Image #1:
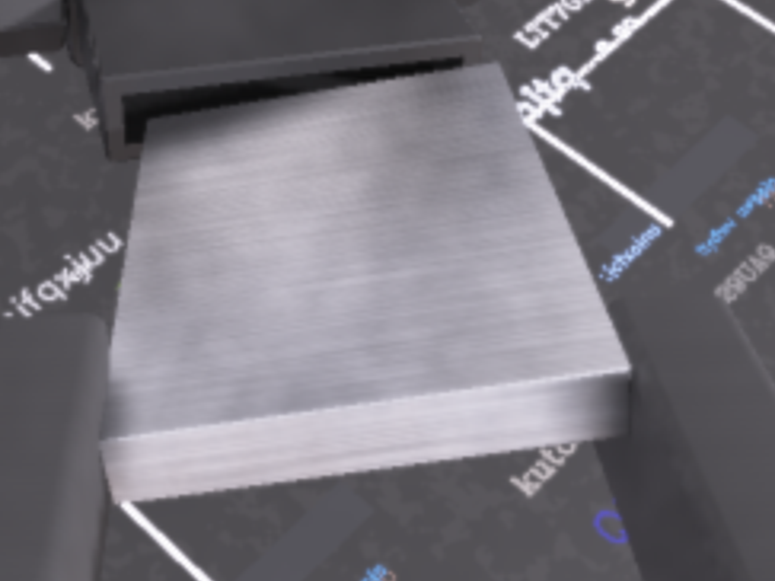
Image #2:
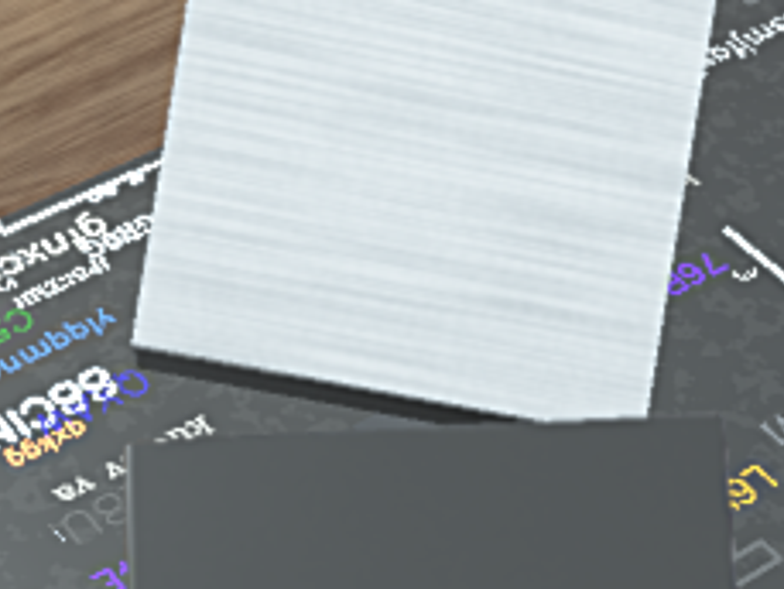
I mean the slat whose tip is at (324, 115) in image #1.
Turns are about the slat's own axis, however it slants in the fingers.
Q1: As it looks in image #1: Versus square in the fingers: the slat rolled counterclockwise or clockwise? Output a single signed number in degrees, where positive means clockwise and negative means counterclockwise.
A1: -7.6
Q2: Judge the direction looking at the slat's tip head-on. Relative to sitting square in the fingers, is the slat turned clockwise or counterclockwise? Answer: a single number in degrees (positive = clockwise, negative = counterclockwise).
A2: 7.6
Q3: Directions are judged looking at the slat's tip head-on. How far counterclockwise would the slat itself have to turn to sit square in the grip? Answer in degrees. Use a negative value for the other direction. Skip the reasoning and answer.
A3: 7.6
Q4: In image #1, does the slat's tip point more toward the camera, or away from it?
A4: Away
